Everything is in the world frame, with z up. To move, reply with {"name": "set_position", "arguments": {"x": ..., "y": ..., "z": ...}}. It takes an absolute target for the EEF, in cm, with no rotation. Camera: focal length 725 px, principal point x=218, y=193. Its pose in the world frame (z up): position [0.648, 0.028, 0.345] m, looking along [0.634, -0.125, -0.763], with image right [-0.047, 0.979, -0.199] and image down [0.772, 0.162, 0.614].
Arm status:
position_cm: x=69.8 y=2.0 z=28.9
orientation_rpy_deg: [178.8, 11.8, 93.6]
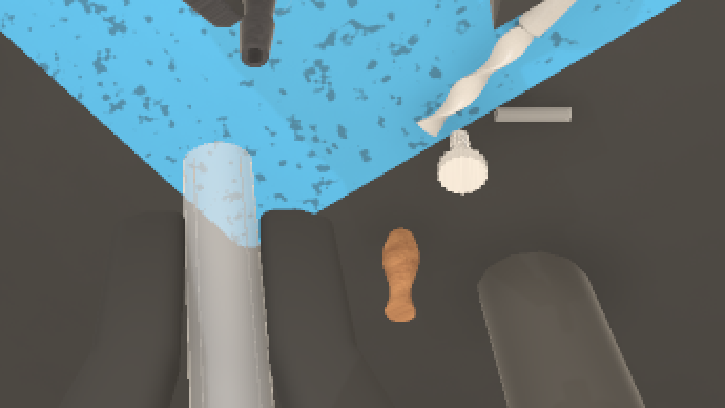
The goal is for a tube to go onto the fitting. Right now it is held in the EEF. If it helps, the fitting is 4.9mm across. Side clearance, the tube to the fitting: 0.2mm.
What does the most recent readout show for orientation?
[178.8, 11.8, 93.6]
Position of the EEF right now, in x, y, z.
x=69.8 y=2.0 z=28.9
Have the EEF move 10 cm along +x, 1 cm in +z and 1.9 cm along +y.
{"name": "set_position", "arguments": {"x": 79.8, "y": 3.9, "z": 29.9}}
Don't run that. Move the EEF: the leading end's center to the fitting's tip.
{"name": "set_position", "arguments": {"x": 69.6, "y": 2.1, "z": 26.8}}
